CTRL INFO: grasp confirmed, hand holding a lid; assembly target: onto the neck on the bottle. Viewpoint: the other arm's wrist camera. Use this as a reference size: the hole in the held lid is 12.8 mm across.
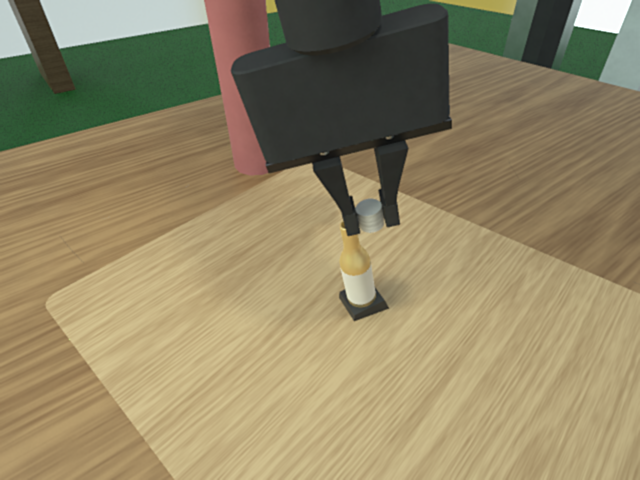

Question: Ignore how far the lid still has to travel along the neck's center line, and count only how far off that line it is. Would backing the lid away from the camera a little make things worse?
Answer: No
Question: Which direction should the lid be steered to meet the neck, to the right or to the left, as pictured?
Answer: It should be steered to the left.
